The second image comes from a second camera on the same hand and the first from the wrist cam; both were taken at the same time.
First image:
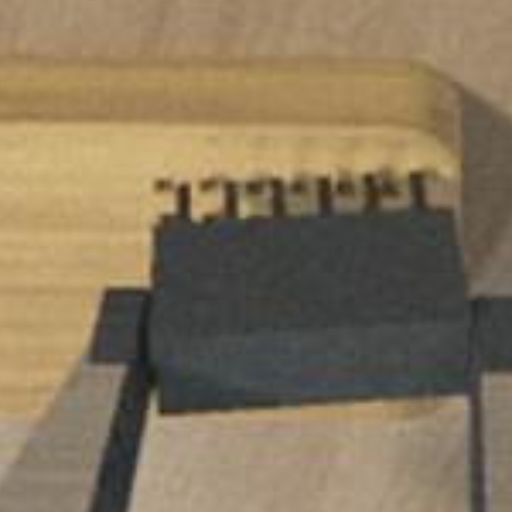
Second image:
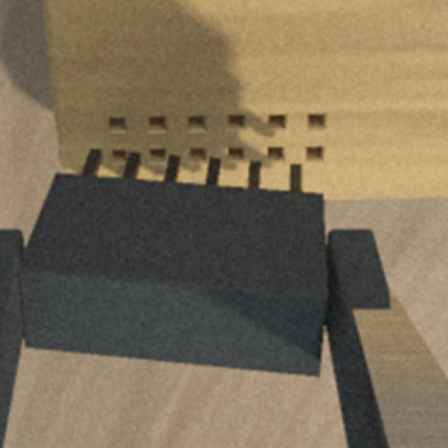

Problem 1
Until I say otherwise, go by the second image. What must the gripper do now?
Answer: Swing the grasped connector's tail end 7 deg to the right and 3 deg away from the viewer, pivoting on its leading end. Shift the grasped connector 3.0 mm to the right and 3.6 mm toward the viewer. Then guide it straight in.
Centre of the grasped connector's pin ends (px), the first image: (300, 198)
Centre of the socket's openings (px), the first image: (278, 206)
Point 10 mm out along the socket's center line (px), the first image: (271, 266)
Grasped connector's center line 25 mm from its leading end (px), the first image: (314, 370)
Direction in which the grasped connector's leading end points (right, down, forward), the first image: [-0.11, -0.61, 0.78]
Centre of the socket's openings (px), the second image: (216, 139)
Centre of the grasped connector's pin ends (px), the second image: (194, 177)
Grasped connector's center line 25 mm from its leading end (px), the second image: (169, 323)
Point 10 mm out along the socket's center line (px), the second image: (219, 190)
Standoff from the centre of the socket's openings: 3.0 mm
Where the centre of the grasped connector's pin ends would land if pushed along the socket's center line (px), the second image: (194, 163)
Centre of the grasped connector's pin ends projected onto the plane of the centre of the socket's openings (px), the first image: (302, 181)
